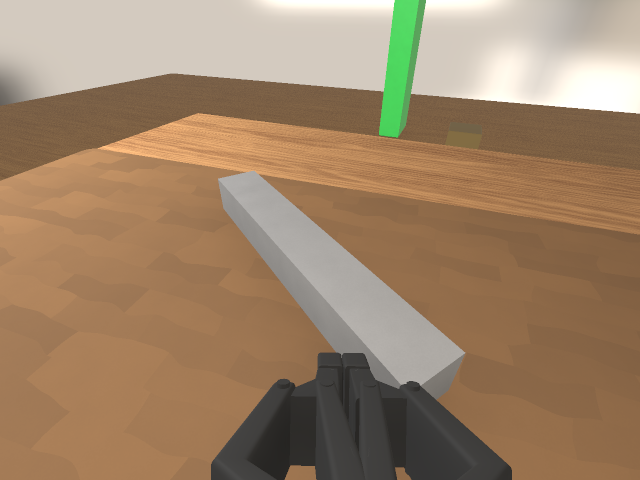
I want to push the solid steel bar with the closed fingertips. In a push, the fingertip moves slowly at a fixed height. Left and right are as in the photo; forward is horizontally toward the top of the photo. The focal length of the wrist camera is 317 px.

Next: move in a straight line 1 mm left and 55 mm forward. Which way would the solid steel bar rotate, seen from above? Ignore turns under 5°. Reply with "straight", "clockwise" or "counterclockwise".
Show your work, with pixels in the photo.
The push goes from (341, 381) to (334, 293).
In the photo, it goes mostly up.
The center of mass is at (300, 254). Projected to the push's height, it's at (300, 249).
The push's line passes right of the center of mass.
Pushing up, right of the center of mass, turns it counterclockwise.
Answer: counterclockwise

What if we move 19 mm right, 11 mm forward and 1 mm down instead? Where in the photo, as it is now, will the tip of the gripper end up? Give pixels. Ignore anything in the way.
(378, 361)

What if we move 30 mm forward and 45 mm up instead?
(342, 261)

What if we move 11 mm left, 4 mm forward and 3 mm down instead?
(316, 376)

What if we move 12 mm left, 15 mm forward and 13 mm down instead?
(314, 368)

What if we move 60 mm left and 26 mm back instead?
(189, 443)
